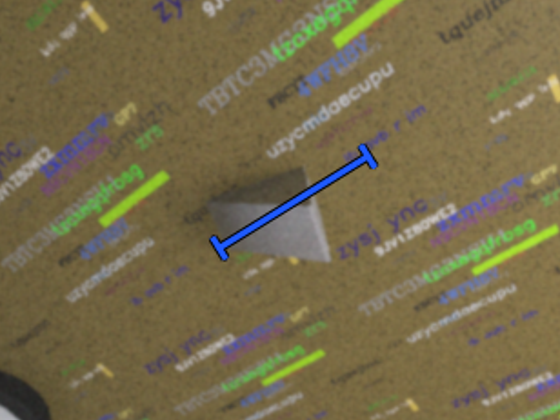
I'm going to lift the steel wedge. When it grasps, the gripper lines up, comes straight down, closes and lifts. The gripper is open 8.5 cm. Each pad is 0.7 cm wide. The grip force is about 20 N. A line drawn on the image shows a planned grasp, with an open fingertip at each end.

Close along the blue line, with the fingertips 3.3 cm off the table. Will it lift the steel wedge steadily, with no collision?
No
